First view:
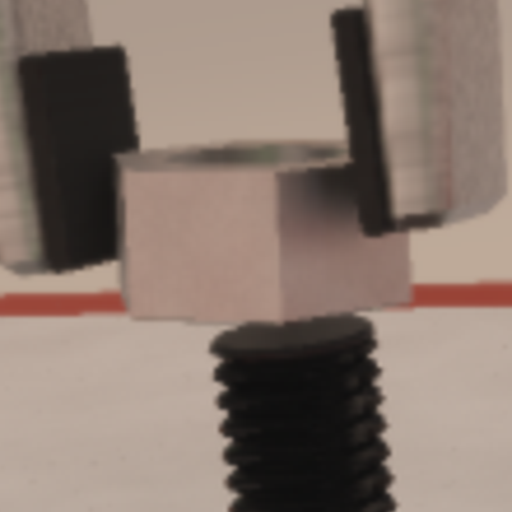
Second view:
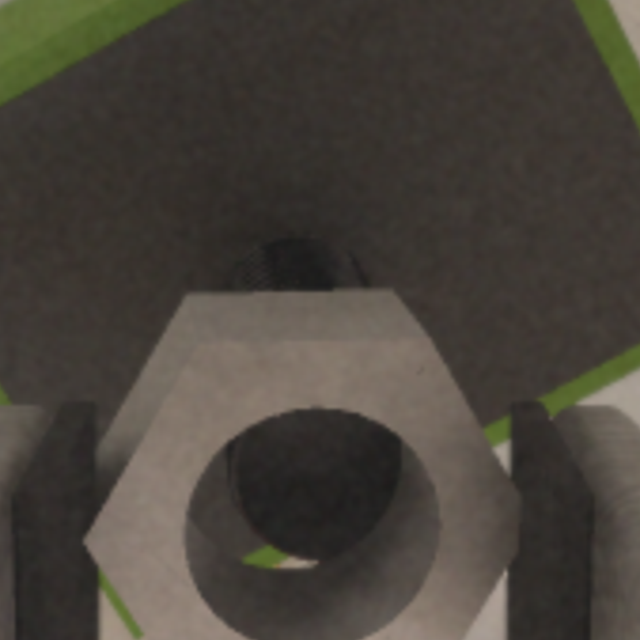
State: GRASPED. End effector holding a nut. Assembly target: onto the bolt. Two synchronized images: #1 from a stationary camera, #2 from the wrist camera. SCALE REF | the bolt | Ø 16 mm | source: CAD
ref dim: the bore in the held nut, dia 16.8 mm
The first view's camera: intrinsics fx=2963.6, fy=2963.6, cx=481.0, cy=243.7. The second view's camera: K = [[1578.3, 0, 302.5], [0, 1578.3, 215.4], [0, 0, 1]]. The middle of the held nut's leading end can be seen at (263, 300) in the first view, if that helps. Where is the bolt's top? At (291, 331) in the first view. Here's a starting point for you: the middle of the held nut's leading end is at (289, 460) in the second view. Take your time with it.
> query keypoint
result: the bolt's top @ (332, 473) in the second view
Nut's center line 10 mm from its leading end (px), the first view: (259, 193)
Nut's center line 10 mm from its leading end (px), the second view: (306, 511)
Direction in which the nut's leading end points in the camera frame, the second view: [-0.12, -0.19, 0.97]
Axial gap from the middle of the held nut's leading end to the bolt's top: 2.5 mm
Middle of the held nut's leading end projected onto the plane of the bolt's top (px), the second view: (287, 447)
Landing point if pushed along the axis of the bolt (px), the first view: (266, 326)

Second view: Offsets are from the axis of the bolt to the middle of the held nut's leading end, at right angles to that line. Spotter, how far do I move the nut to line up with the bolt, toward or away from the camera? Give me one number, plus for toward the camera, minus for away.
-2.7 mm

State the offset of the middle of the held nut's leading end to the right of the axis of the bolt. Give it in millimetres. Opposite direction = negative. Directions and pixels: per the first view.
-2.3
